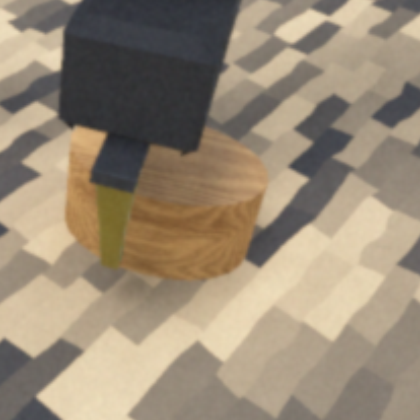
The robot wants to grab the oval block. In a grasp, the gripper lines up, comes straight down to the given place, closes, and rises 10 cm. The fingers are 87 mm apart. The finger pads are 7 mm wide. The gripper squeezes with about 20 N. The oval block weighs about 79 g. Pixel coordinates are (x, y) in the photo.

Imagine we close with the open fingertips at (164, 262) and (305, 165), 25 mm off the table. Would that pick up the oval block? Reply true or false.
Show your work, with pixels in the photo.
Way in: clear.
The fingers overlap it by 18 mm from their tips.
They meet a corner or a slope.
That's too steep for friction to hold.
Answer: false
